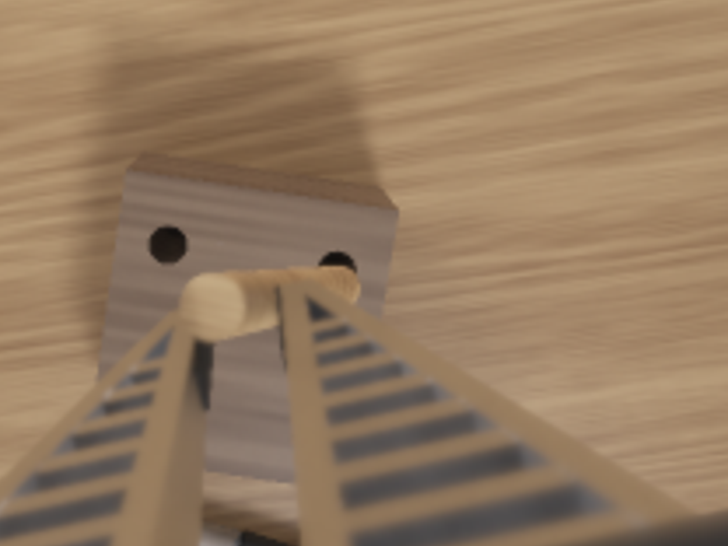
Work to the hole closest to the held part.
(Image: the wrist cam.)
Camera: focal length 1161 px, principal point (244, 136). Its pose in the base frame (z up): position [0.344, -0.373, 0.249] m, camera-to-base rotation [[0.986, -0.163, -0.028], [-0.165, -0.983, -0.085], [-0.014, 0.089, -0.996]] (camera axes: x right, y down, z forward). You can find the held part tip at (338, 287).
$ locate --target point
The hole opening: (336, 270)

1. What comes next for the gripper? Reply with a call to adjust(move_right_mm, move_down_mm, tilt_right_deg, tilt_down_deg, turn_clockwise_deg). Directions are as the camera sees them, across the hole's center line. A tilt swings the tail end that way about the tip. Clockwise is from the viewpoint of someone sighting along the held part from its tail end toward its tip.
adjust(1.8, 4.0, 14, 10, 0)
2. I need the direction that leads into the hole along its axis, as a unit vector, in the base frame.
[0.00, 0.00, -1.00]
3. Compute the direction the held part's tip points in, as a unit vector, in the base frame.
[0.21, -0.22, -0.95]
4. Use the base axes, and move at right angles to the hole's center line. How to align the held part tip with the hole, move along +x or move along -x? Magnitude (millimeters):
+x, 1.1 mm
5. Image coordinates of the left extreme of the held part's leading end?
(317, 287)
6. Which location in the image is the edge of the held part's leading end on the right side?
(360, 287)
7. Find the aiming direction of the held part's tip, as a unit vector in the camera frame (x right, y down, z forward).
[0.26, 0.10, 0.96]
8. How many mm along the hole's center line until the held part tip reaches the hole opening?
Unclear from nearly end-on: about 13 to 36 mm. A look from the side would help.
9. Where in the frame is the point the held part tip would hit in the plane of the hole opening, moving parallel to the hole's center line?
(327, 249)
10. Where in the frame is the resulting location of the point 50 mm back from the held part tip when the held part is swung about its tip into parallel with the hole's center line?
(367, 380)
